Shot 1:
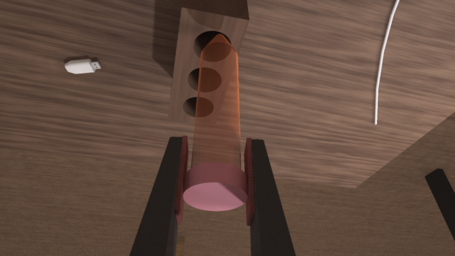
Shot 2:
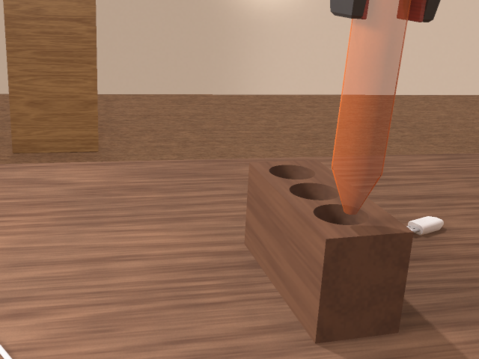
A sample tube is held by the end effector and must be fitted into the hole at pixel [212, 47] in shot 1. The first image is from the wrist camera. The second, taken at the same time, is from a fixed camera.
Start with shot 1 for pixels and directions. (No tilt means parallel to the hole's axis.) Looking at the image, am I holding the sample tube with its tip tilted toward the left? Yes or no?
No
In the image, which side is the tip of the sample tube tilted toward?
Right
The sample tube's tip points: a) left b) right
b
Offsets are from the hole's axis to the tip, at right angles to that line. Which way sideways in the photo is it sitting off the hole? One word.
right
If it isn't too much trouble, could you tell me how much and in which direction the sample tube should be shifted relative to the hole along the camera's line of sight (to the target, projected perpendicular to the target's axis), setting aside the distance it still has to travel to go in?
12.4 mm away from the camera
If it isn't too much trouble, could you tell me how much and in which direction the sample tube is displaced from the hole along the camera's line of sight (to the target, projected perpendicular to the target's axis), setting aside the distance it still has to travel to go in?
12.4 mm toward the camera
